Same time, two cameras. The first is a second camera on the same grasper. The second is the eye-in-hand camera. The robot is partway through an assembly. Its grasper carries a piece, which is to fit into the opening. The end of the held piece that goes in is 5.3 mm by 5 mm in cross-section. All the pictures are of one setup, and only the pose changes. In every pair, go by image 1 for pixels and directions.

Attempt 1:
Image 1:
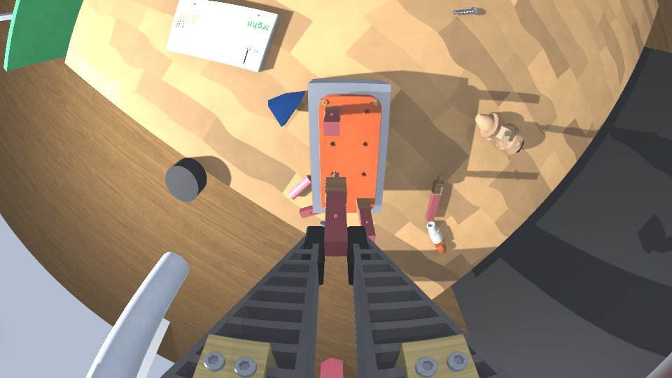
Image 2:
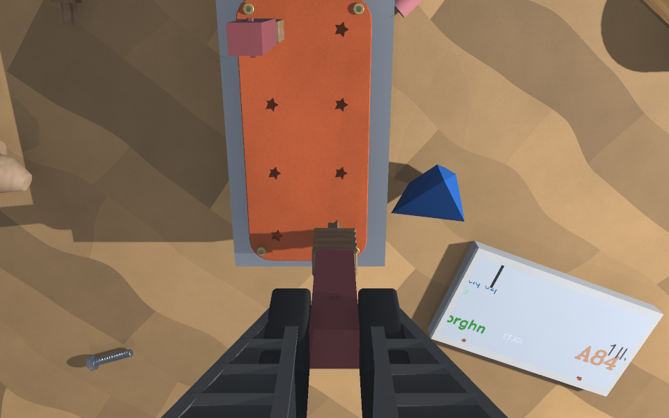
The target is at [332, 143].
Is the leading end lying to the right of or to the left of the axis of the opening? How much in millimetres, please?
Right, 2.6 mm

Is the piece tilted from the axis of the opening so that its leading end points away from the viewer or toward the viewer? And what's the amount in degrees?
Toward, 2°

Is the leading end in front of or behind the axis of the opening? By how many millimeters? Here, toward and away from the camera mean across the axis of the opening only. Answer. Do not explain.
Behind, 0.8 mm

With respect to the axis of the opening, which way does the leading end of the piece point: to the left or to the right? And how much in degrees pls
0°

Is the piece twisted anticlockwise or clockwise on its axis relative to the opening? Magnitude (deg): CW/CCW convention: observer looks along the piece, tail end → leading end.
0°
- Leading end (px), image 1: [335, 174]
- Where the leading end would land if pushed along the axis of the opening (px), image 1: [335, 144]

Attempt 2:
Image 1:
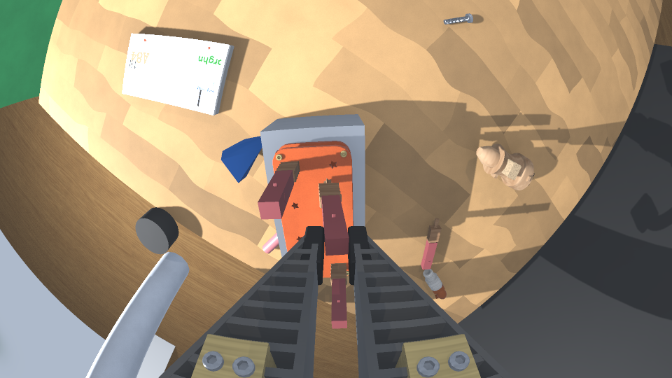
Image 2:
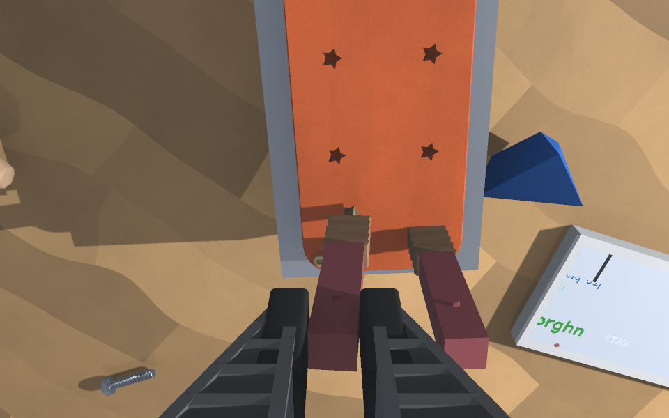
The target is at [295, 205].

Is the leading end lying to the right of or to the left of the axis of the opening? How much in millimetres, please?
Right, 19.1 mm

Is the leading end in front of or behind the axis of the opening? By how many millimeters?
In front, 24.9 mm

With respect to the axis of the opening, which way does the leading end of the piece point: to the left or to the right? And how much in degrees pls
Left, 5°

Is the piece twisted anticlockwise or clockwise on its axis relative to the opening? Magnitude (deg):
Clockwise, 2°
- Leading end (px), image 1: [327, 181]
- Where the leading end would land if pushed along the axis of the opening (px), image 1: [327, 180]

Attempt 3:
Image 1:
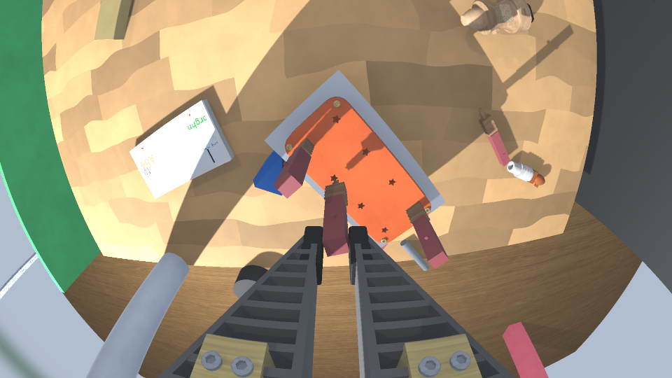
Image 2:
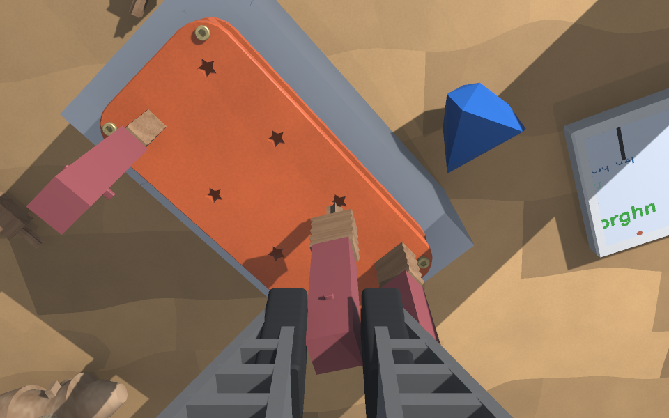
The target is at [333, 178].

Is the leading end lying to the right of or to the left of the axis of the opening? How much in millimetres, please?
Right, 1.5 mm

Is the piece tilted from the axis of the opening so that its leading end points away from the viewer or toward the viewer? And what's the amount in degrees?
Away, 1°

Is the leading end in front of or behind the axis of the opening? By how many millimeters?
Behind, 0.2 mm

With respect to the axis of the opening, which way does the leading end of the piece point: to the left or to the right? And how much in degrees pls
Left, 1°

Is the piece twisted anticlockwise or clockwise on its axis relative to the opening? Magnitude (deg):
Clockwise, 28°
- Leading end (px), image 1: [336, 182]
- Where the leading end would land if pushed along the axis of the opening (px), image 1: [336, 178]

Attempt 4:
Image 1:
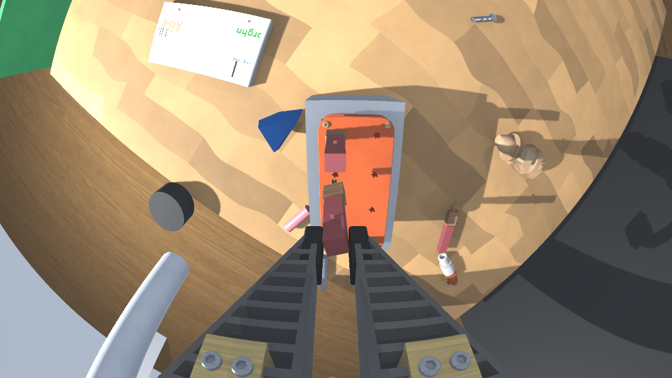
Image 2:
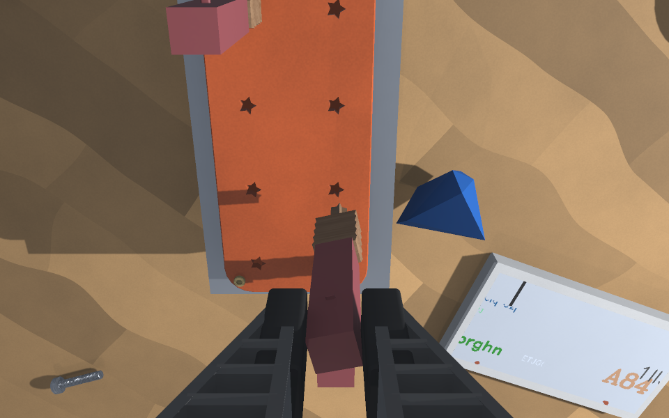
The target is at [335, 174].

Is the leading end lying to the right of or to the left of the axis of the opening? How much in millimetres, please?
Left, 1.1 mm

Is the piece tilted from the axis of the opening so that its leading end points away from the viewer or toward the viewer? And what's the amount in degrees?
0°

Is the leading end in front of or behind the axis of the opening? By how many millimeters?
In front, 0.7 mm

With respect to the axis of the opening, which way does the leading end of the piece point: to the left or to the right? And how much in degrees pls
Left, 1°

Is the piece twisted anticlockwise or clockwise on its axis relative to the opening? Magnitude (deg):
Anticlockwise, 13°
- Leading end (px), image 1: [333, 182]
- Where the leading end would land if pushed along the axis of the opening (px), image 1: [334, 173]

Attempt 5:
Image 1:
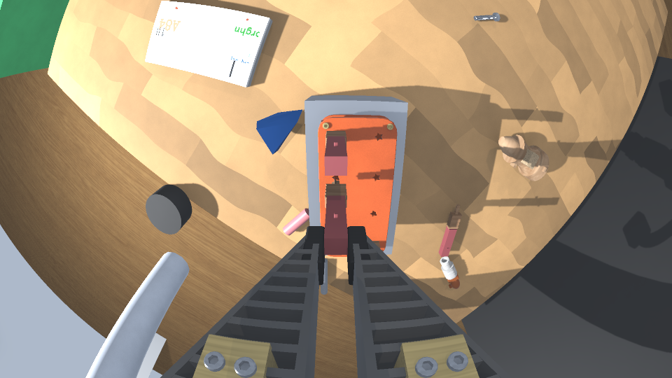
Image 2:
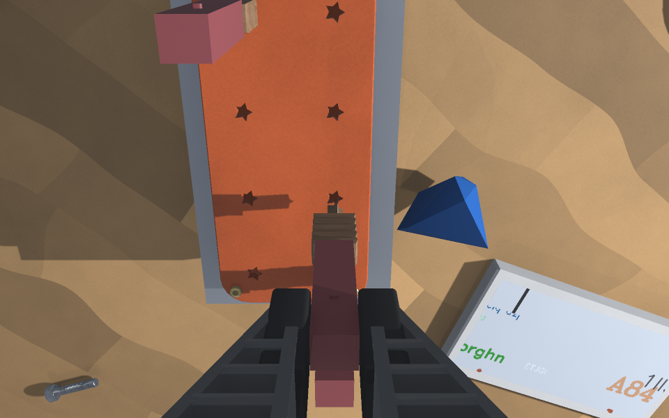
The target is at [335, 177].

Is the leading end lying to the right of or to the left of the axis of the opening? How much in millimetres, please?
0.0 mm

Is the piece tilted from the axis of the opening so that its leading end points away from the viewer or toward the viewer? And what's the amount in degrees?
0°

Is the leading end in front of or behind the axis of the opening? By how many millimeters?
0.0 mm

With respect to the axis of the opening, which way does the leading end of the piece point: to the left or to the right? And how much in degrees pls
0°

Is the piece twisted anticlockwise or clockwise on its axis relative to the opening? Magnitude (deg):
0°
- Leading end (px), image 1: [335, 182]
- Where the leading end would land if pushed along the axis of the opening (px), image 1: [335, 177]

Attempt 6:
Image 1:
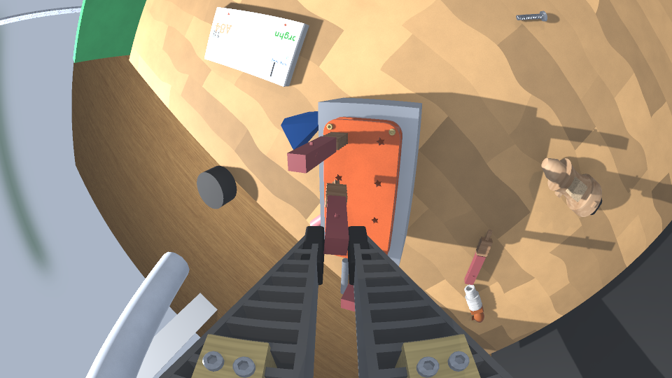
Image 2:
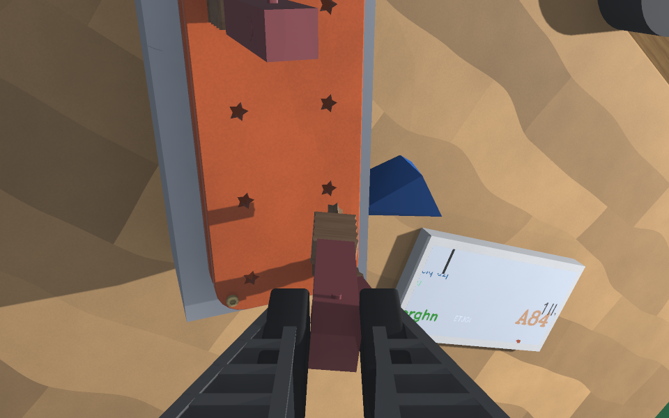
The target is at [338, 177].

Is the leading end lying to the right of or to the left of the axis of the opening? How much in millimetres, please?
Right, 2.6 mm

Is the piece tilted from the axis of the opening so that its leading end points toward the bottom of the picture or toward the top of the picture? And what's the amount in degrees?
Up, 1°

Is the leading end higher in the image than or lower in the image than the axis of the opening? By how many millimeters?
Higher, 1.8 mm

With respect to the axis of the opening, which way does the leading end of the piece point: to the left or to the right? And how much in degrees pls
Left, 21°

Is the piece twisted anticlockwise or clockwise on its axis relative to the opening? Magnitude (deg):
Clockwise, 5°
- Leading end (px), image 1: [336, 182]
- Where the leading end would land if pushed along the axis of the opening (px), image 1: [342, 176]
